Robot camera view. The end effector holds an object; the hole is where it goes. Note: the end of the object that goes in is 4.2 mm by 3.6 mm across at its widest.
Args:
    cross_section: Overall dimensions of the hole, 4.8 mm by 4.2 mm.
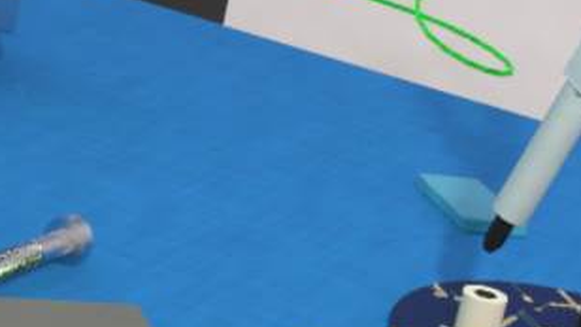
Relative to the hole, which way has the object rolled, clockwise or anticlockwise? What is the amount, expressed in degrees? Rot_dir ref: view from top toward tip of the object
Unclear from this view: probably between 1° clockwise and 41° anticlockwise. A closer look or another angle would help.

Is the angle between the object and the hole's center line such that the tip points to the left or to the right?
Left

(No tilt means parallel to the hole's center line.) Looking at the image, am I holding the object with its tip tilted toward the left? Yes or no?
Yes
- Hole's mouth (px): (485, 294)
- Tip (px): (487, 250)
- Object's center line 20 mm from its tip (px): (537, 166)
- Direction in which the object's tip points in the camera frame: [-0.47, 0.82, 0.34]
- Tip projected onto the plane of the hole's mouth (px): (477, 291)
